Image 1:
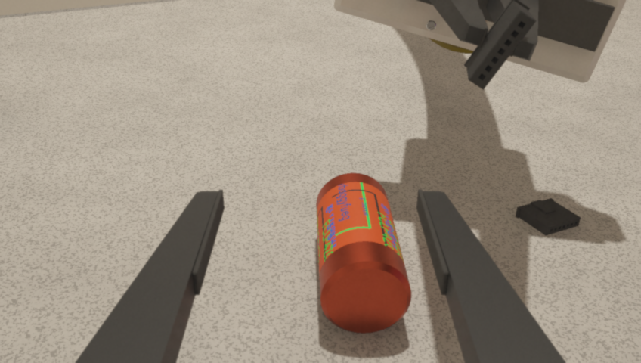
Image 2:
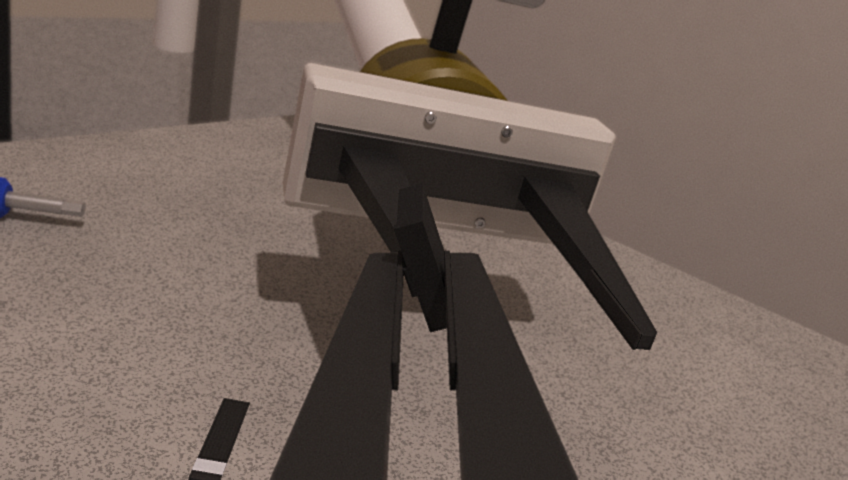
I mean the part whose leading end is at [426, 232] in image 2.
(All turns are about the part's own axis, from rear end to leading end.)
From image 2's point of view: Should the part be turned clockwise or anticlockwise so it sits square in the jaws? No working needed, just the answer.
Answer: Clockwise
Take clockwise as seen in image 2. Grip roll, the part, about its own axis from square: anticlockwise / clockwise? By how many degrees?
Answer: Anticlockwise, 17°
